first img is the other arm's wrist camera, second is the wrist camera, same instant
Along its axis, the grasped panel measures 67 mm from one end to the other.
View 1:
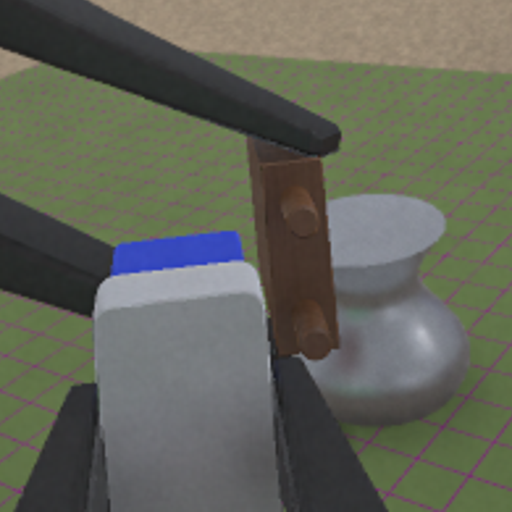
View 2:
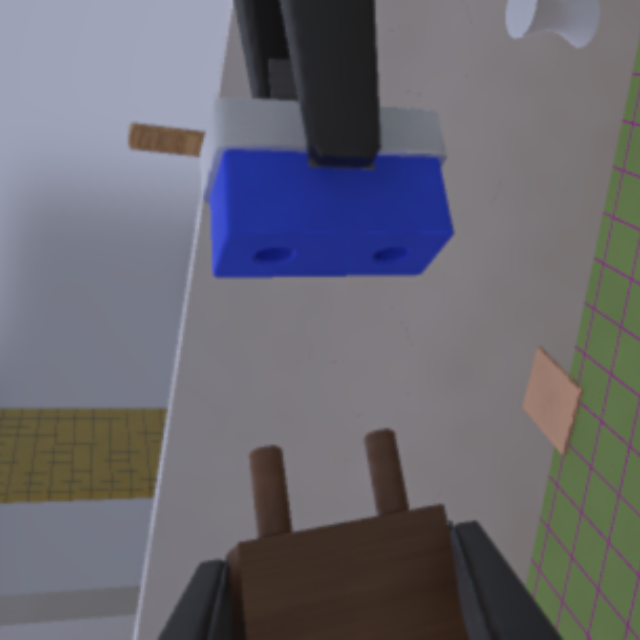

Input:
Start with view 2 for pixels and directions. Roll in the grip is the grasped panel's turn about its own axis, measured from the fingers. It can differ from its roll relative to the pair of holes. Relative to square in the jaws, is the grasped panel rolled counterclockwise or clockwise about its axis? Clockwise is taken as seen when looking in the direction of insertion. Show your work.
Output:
Across its tip, its midline runs from (248, 451) to (392, 430)
Square in the fingers, that would run from (248, 456) to (396, 424)
So it's rolled about 17° clockwise
So: Clockwise

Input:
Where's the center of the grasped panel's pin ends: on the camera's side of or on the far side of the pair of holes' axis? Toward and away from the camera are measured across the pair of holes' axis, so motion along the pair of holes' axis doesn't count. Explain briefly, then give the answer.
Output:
View 2: tip at (323, 440), pair of holes at (334, 256)
View 1: tip at (309, 283), pair of holes at (188, 368)
Let g be the gap along the axis, d the offset away from view 2's camera, and s the offset to the right in view 2
s ≈ -5.4 mm
In view 2 it looks 32.9 mm out along the axis: 0.92 g + 0.4 d + 0.01 s = 32.9
In view 1 it looks 22.0 mm across the axis (right is positive): 0.97 d - 0.23 s = 22.0
Solving: g = 26.5 mm, d = 21.4 mm
So: Far side

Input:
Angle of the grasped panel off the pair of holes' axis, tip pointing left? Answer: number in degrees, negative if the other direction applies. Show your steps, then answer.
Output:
Tip at (323, 440)
30 mm back along its center line: (351, 625)
If it were straight, that would be at (341, 627)
The difference has a component of 10.0 px right
At about 6.12 px/mm, that's 10.0 / 6.12 = 1.6 mm
Its rear end leans asin(1.6 / 30) = 3° that way, so its tip points left
So: 3

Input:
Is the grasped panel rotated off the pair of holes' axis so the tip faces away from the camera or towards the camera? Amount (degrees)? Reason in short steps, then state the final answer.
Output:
If it were straight, the grasped panel would be seen about 78° from end-on
It's seen about 79° from end-on
Its rear end leans 79 - 78 = 1° away from the camera, so its tip points towards the camera
So: Towards, 1°
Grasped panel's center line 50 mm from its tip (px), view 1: (282, 206)
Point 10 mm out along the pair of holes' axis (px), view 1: (187, 338)
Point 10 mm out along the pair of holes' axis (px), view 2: (340, 309)
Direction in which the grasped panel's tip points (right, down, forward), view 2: [-0.21, -0.85, 0.49]
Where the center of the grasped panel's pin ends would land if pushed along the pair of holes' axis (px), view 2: (310, 303)
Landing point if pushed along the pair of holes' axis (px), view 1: (333, 355)
